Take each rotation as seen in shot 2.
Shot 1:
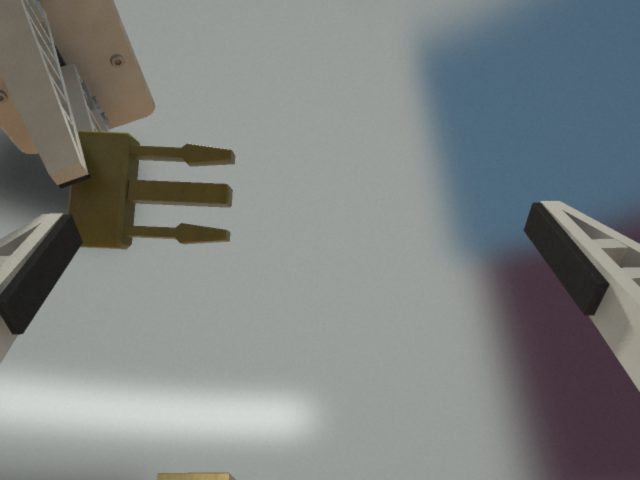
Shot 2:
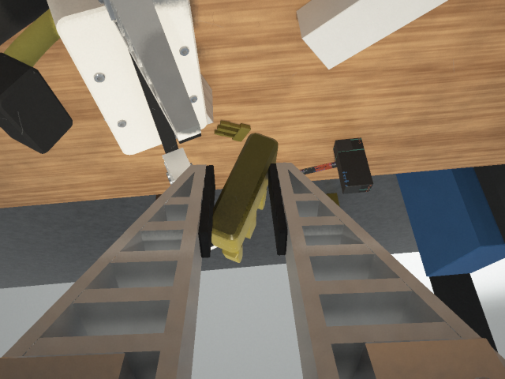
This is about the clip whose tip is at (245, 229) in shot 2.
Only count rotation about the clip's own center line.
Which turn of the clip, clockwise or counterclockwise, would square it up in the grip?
counterclockwise
